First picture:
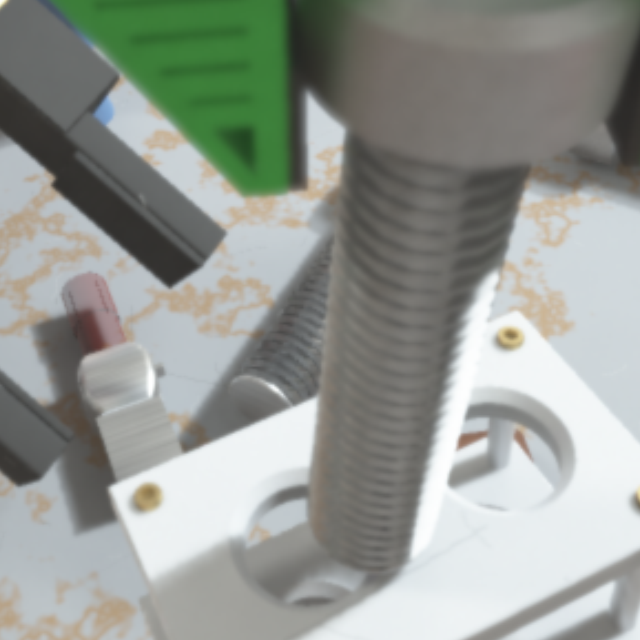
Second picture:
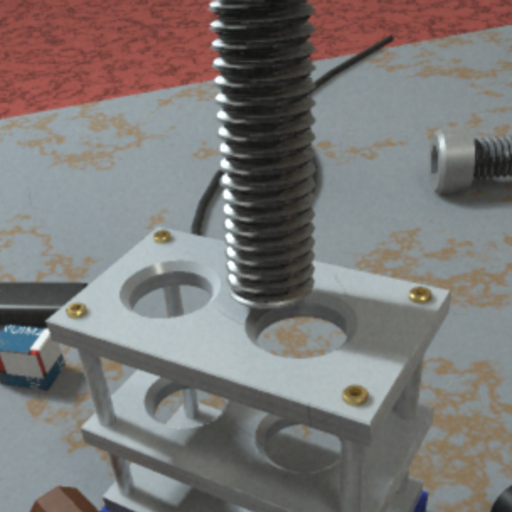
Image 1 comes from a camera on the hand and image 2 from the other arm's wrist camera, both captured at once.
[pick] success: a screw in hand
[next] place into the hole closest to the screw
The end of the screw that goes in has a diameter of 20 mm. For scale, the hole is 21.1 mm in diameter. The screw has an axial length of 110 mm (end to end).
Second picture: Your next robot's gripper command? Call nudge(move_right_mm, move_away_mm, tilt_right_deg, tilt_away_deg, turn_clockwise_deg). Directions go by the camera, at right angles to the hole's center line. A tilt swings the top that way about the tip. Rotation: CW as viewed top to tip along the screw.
nudge(6.5, -7.3, -1, -7, 0)
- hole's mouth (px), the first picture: (307, 535)
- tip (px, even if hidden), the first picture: (368, 514)
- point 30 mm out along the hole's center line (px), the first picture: (297, 419)
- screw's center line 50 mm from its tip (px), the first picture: (403, 324)
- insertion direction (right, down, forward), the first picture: [0.11, 0.78, 0.62]
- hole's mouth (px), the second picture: (300, 322)
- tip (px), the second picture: (270, 290)
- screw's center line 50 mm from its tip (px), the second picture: (263, 50)
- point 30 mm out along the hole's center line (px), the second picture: (298, 199)
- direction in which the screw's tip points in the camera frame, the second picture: [0.08, 0.82, 0.57]
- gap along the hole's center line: 4.1 mm
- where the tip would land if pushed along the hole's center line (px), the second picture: (271, 305)
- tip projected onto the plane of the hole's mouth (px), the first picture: (368, 529)
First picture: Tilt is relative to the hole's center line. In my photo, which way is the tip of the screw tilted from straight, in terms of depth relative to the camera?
Away from the camera
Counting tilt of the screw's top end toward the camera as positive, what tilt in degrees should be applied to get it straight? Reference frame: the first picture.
-5°
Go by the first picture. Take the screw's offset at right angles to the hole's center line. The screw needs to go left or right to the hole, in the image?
Left
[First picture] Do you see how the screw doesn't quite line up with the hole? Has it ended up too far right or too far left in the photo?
It's ended up too far right.
